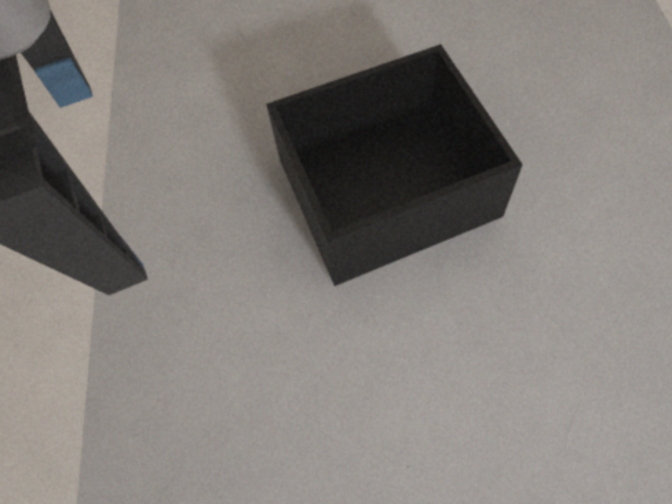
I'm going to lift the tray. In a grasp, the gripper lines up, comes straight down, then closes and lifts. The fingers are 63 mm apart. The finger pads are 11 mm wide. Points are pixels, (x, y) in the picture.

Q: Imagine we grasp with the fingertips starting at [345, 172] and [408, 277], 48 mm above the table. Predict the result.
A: It's held firmly, and lifts cleanly.
